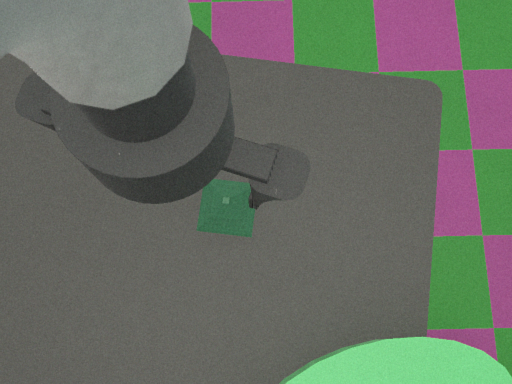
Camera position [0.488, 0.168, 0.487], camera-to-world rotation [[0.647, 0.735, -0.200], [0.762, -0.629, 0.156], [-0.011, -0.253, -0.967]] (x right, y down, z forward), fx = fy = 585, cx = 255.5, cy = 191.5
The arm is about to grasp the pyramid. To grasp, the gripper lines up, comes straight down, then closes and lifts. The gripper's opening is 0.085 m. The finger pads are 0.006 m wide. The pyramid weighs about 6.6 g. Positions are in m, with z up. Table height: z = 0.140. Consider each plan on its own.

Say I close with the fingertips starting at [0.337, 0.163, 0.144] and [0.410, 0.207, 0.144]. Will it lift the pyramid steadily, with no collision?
No.

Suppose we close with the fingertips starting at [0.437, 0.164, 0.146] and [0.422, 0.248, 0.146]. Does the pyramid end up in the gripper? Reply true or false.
false

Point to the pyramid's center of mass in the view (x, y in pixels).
[227, 205]
